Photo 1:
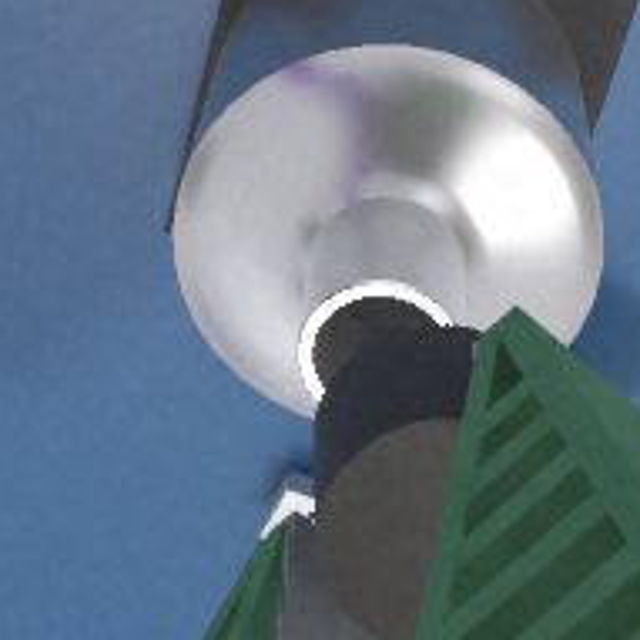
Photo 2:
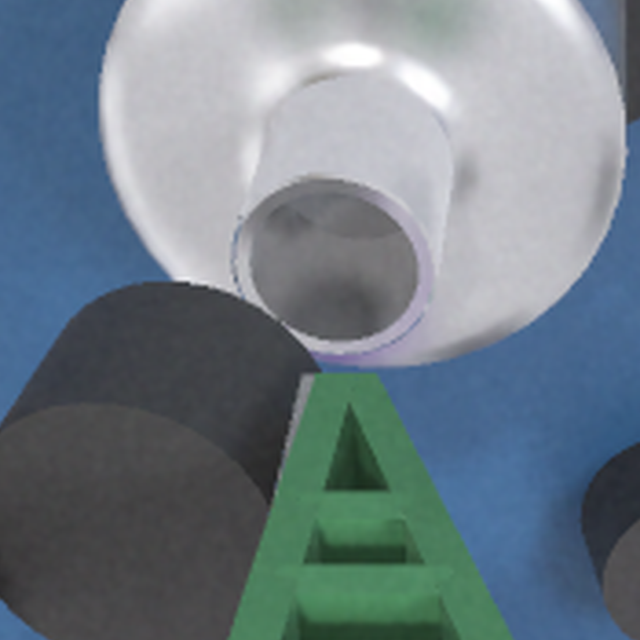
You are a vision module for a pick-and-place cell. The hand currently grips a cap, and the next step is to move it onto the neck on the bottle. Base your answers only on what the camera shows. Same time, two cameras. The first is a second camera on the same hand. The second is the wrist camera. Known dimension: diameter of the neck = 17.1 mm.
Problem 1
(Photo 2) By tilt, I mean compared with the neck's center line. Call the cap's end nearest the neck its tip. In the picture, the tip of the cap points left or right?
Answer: right
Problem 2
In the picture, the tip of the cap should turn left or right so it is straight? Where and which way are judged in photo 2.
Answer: left
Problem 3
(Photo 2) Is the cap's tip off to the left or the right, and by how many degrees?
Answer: The right, 6°
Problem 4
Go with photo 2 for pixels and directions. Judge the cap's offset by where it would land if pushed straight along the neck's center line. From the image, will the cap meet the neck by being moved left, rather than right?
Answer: No
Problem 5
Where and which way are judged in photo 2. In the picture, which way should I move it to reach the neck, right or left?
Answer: right
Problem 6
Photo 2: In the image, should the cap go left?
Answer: No
